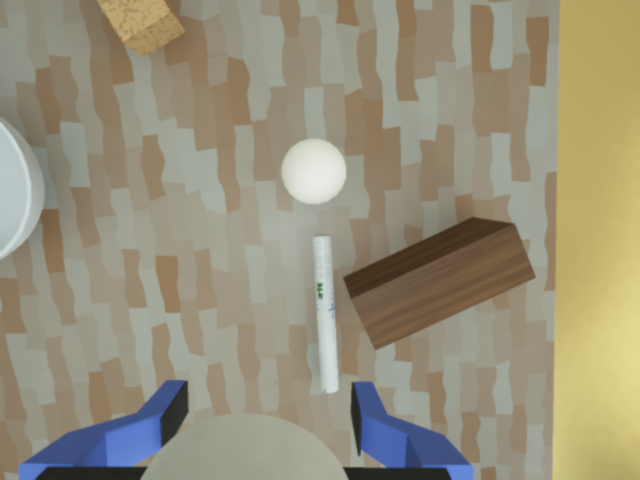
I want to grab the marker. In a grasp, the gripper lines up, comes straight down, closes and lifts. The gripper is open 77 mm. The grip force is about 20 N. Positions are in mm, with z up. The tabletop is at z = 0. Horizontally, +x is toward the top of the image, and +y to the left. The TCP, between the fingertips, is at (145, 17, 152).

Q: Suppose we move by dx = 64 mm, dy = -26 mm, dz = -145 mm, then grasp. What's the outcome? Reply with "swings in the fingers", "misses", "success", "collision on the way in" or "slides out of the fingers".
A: success

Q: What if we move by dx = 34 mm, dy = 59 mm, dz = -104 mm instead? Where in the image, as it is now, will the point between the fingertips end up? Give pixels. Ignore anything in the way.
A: (206, 276)

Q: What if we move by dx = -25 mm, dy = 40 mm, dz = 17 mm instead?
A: (175, 472)
